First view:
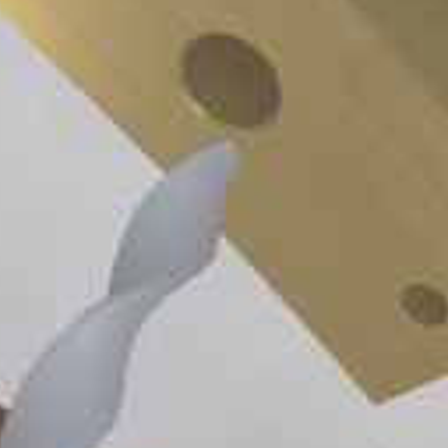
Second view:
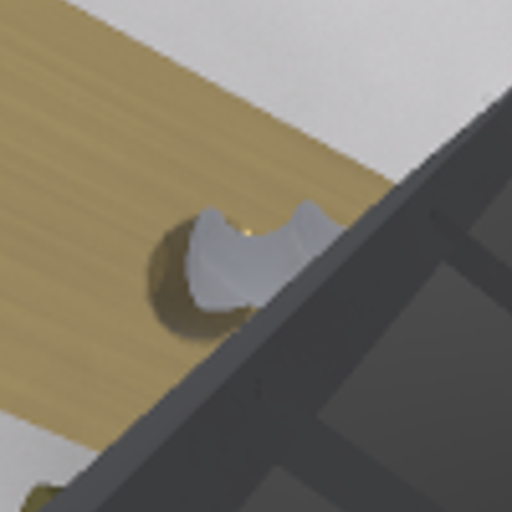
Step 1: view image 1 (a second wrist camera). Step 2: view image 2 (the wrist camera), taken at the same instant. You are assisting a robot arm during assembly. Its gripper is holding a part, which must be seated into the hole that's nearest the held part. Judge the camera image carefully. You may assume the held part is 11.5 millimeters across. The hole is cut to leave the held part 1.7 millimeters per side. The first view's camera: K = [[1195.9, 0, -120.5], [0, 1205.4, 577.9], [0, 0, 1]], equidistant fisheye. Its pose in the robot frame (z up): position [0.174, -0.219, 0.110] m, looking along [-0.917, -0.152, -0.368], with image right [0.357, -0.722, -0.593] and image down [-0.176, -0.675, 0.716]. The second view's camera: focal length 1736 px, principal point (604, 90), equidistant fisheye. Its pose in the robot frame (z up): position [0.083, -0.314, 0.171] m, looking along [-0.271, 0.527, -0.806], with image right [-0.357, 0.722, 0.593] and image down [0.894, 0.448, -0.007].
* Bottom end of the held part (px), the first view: (216, 167)
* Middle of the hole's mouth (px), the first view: (228, 83)
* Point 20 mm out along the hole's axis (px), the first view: (162, 157)
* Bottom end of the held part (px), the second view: (209, 258)
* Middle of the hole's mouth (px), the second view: (207, 280)
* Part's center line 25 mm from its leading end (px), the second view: (291, 259)
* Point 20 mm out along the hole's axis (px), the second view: (278, 296)
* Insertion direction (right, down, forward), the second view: [-0.59, 0.01, 0.81]
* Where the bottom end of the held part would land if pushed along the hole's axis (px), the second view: (167, 250)
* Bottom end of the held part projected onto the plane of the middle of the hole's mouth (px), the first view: (254, 120)
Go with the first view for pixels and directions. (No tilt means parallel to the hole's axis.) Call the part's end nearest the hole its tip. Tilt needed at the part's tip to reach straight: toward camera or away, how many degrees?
Away, 3°
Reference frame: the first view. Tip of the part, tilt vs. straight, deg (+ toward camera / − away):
3°
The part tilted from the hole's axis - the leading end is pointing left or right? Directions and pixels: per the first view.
Left
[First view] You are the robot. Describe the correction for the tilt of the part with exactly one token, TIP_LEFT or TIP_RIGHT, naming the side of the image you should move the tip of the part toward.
TIP_RIGHT
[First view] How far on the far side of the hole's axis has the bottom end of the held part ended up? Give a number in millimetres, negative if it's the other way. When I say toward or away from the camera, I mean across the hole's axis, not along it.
2.0
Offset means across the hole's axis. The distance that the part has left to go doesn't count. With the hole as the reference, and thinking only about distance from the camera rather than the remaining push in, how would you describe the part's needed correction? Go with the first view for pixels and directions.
Closer to the camera
